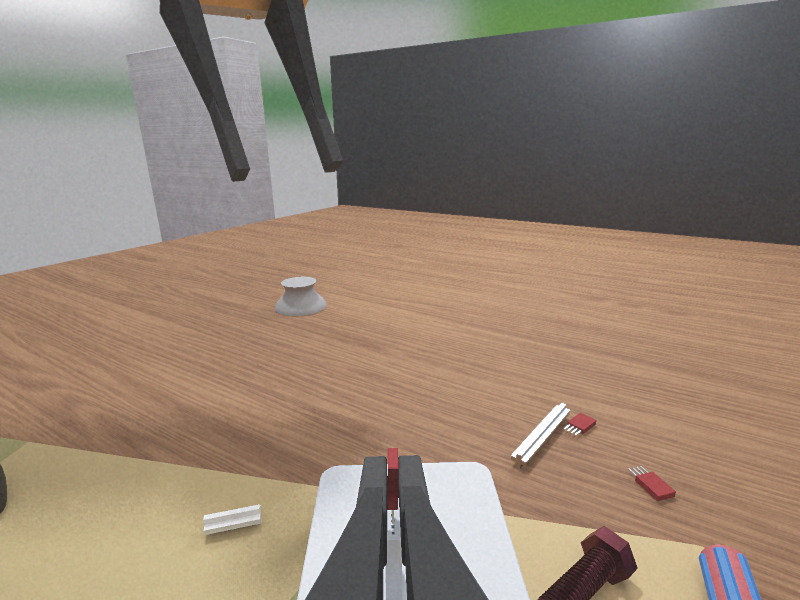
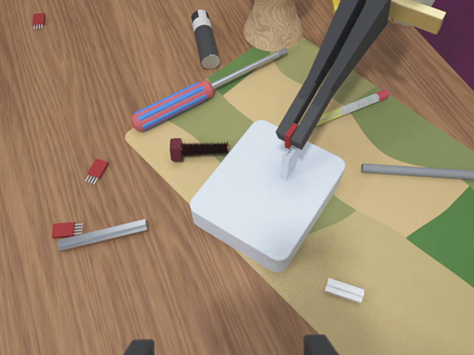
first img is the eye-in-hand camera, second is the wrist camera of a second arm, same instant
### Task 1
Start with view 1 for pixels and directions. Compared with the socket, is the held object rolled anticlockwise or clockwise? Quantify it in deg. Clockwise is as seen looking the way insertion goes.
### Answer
0°
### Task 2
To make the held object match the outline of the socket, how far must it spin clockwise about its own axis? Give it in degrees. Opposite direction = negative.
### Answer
0
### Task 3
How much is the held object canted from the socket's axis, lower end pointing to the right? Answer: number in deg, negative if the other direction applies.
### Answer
-1
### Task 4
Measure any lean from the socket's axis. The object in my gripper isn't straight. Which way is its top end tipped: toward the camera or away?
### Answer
Away from the camera.
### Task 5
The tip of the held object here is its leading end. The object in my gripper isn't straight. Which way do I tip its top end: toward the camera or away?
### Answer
Toward the camera.
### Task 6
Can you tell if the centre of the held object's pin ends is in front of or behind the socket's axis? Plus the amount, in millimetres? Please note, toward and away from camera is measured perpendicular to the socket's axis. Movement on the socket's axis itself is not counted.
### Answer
0.1 mm behind
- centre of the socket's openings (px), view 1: (392, 523)
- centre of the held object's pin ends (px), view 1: (392, 514)
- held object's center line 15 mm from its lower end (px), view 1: (392, 476)
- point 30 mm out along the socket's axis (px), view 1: (391, 451)
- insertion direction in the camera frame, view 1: [0.01, 0.94, 0.34]
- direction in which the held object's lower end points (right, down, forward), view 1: [0.00, 0.96, 0.27]
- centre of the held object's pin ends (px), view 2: (290, 147)
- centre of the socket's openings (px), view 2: (290, 151)
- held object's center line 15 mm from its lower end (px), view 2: (291, 135)
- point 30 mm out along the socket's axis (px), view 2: (293, 124)
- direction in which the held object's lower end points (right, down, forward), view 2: [0.07, 0.48, 0.87]
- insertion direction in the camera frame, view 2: [0.02, 0.53, 0.85]
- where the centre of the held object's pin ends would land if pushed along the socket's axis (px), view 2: (290, 151)
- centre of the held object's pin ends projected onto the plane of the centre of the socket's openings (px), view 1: (392, 523)
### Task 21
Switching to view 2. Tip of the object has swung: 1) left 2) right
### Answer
2
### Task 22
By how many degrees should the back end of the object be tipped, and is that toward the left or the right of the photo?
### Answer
3°, toward the right.
